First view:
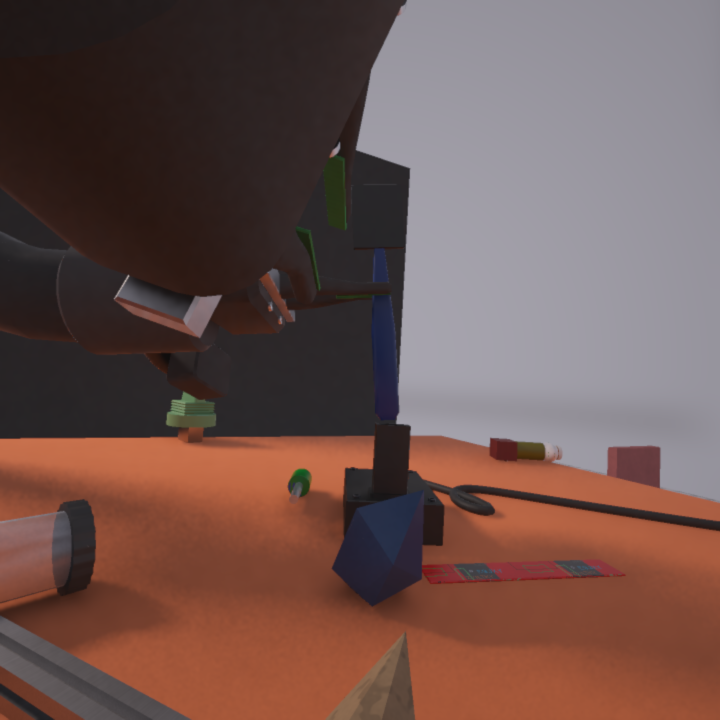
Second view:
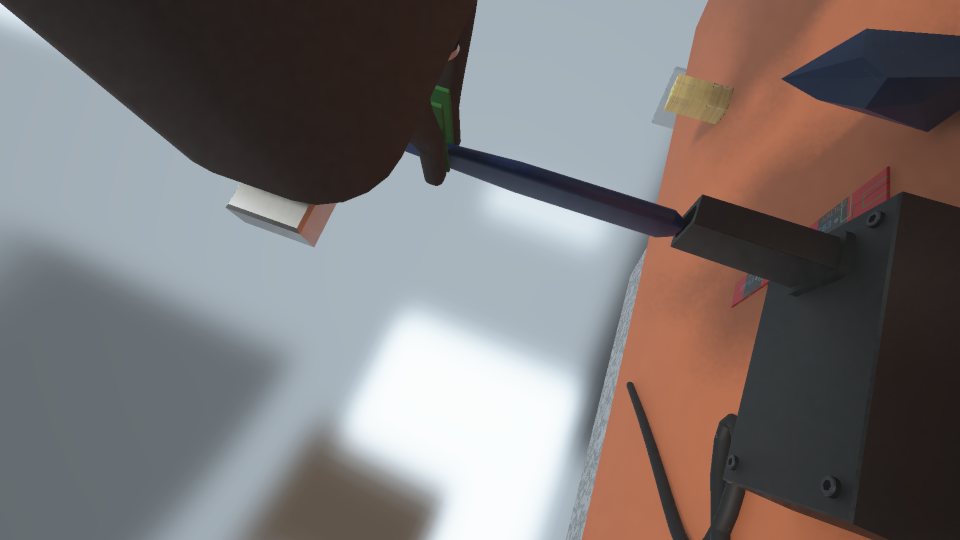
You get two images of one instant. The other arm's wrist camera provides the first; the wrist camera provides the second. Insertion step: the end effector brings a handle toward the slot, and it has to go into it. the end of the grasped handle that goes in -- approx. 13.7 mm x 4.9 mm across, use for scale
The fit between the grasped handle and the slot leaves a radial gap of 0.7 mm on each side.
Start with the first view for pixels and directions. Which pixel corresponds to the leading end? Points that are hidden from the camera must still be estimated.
(387, 419)
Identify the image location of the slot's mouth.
(392, 424)
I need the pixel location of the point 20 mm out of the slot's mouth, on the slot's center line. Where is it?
(394, 388)
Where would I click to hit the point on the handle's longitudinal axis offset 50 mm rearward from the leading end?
(383, 331)
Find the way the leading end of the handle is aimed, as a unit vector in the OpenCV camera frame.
[0.04, 0.99, -0.12]
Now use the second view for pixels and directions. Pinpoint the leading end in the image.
(678, 228)
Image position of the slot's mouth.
(685, 222)
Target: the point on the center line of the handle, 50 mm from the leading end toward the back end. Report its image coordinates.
(516, 177)
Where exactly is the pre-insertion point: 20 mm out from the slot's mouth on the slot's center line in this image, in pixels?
(620, 200)
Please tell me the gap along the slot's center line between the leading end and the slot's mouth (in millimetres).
1.9 mm
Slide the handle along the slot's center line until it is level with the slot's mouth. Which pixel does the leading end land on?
(684, 230)
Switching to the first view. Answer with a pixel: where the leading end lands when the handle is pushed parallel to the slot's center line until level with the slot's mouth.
(387, 423)
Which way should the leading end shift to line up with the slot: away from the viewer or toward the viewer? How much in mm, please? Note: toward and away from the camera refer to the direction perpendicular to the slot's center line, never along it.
toward, 3.8 mm
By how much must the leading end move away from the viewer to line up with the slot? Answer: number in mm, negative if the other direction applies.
-3.8
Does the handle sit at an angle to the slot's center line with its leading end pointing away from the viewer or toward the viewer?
toward
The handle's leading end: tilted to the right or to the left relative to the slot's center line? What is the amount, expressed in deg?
right, 6°
